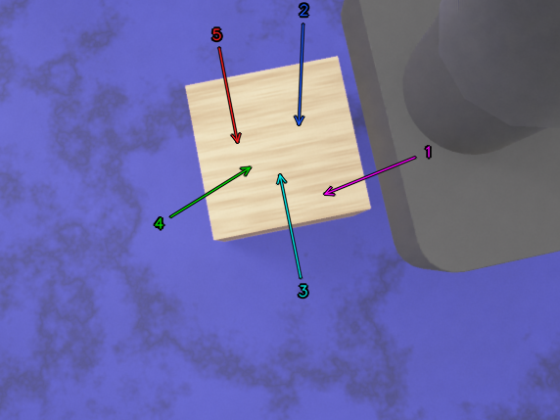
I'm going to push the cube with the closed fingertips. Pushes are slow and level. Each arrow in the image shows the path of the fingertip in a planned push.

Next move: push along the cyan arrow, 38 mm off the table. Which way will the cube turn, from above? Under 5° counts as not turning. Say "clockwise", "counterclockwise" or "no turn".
no turn

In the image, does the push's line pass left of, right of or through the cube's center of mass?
Through it

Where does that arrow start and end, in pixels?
From (300, 277) to (280, 175)
